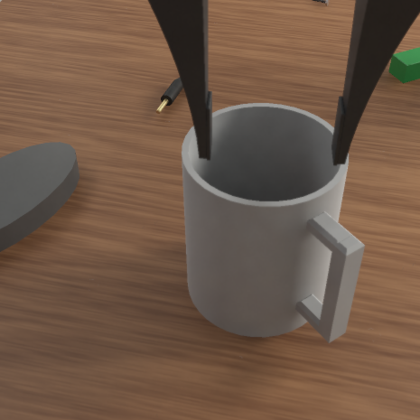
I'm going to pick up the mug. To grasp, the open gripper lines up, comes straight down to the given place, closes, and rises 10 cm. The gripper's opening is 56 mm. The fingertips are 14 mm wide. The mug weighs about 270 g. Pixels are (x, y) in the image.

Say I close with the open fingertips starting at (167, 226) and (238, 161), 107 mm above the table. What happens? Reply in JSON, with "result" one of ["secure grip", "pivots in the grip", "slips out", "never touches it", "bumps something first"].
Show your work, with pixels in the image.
Way in: clear.
Between the pads: nothing. They close 5 mm short of it.
Answer: {"result": "never touches it"}
